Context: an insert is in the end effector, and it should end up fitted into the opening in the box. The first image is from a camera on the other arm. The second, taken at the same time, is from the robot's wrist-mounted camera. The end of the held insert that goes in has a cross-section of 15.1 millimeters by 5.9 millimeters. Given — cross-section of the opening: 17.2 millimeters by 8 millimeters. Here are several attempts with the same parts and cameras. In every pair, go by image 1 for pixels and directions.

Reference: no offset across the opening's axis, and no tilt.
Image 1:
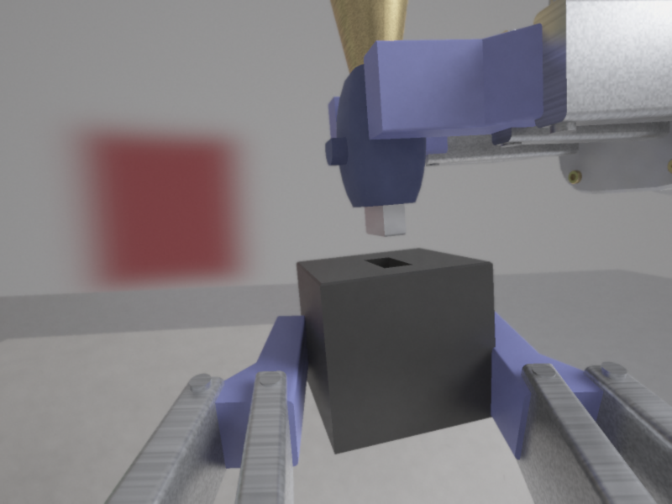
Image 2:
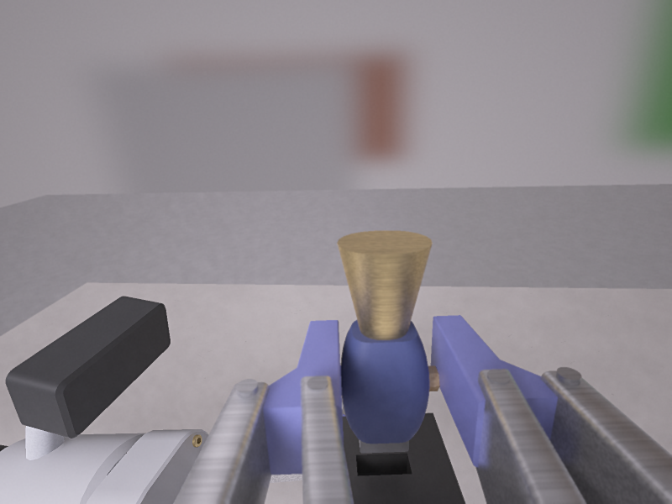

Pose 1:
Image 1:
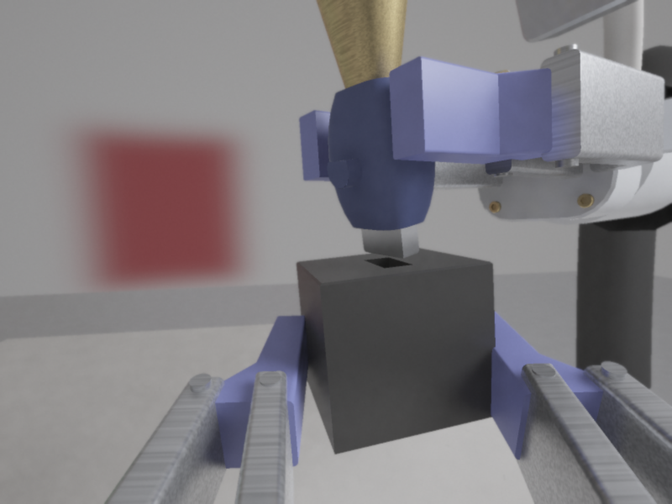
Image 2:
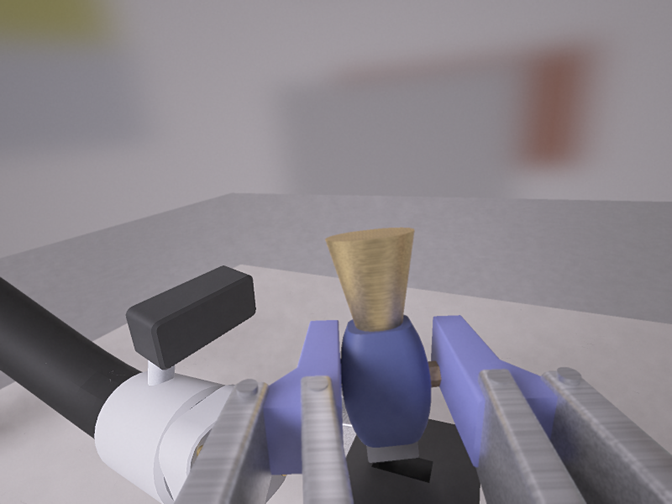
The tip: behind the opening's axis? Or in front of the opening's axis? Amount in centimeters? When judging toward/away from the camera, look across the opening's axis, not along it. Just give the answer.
0.28 cm in front
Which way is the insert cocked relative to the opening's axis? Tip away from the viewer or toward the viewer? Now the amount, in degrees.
7° away
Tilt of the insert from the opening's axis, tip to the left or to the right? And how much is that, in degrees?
3° right
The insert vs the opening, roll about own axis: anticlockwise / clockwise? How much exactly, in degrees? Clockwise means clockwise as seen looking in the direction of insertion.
22° anticlockwise
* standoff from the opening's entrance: 0.31 cm

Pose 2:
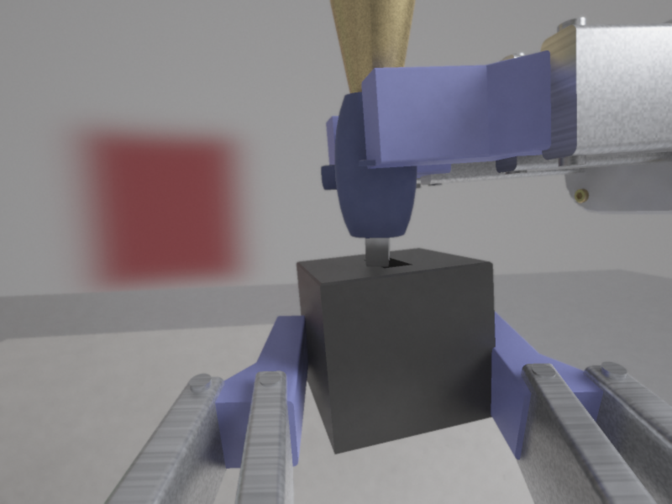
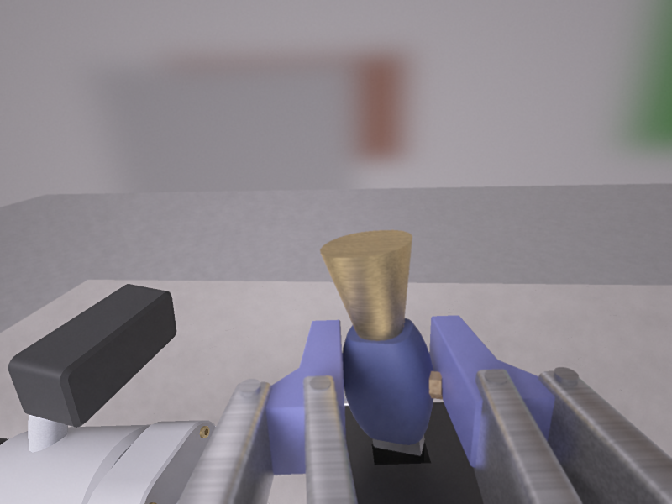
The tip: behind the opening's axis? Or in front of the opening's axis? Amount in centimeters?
0.08 cm in front
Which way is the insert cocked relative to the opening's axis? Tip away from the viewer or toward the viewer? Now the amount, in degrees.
8° away
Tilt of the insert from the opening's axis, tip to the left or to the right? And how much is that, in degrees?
3° left
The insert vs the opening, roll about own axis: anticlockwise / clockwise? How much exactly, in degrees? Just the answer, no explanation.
24° clockwise
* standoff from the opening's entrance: 0.13 cm

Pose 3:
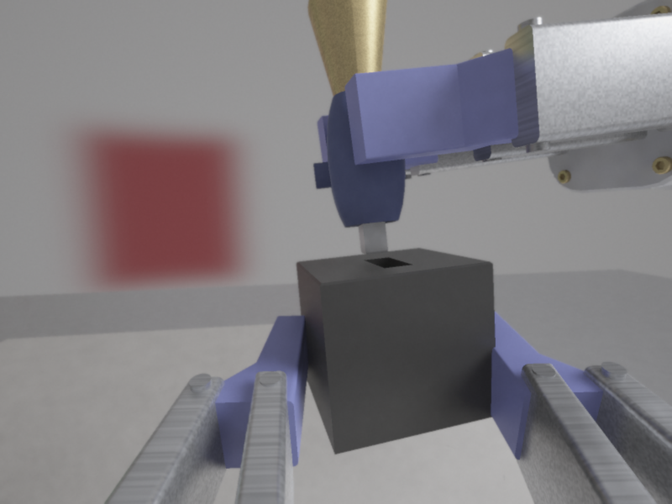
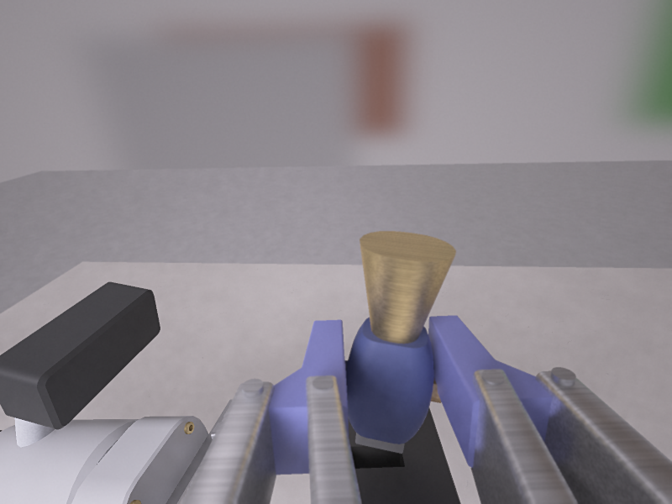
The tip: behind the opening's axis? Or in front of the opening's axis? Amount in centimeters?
0.04 cm behind
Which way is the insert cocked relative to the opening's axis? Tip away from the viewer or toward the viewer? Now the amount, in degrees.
5° toward
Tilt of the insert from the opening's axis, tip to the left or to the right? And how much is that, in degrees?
2° right
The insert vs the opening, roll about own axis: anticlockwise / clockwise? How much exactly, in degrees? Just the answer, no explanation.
12° clockwise
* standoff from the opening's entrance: 0.29 cm

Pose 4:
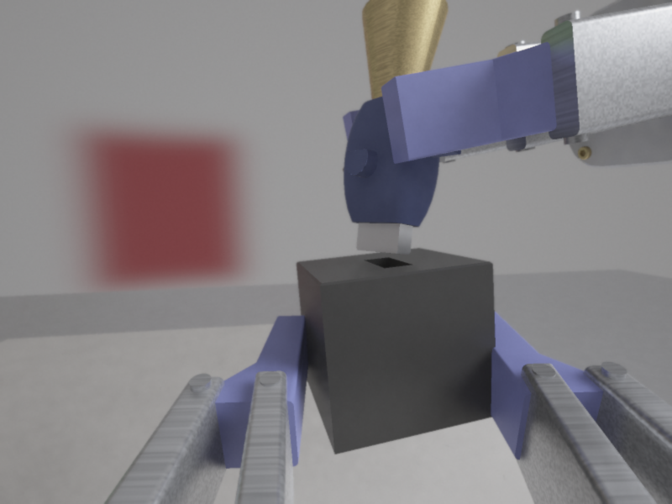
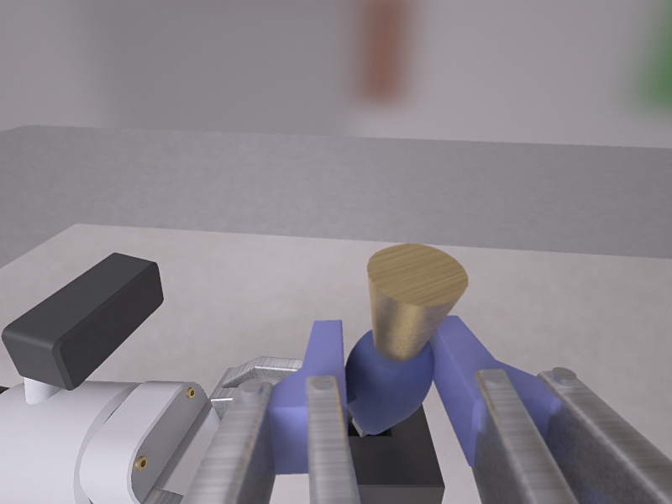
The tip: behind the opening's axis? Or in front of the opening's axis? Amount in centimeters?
0.27 cm behind
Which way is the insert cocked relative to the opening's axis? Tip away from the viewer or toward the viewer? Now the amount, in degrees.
8° toward
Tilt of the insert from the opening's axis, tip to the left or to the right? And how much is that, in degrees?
9° left
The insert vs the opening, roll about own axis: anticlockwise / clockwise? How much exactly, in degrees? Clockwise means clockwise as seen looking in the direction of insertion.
29° anticlockwise
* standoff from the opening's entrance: 0.25 cm
